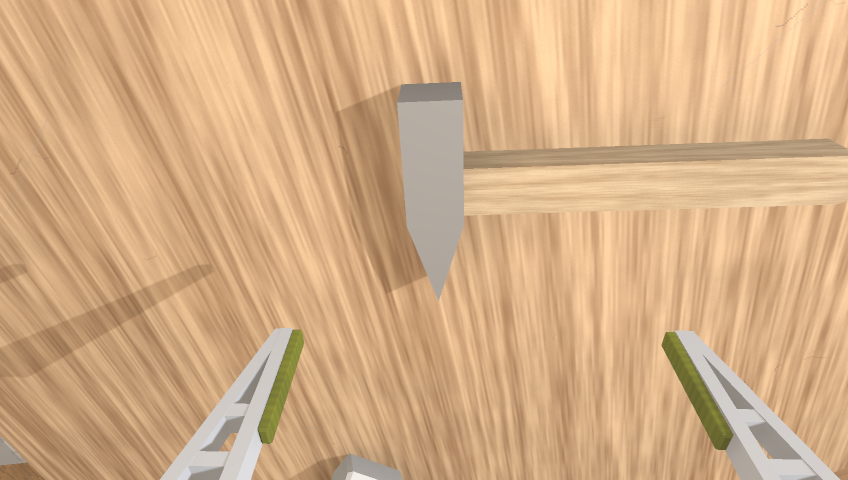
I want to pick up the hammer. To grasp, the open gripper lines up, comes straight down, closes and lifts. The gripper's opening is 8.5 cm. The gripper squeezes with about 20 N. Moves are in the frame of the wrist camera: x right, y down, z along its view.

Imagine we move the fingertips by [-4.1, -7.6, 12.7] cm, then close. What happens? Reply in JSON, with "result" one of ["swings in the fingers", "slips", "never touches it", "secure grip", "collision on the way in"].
{"result": "collision on the way in"}

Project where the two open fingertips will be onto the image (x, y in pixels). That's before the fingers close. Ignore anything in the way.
[282, 133] and [455, 132]

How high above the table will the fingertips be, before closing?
0.7 cm

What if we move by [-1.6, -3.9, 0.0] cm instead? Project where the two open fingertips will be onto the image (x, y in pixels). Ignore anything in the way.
[234, 174] and [593, 173]

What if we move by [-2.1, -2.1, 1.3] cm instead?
[234, 247] and [557, 247]
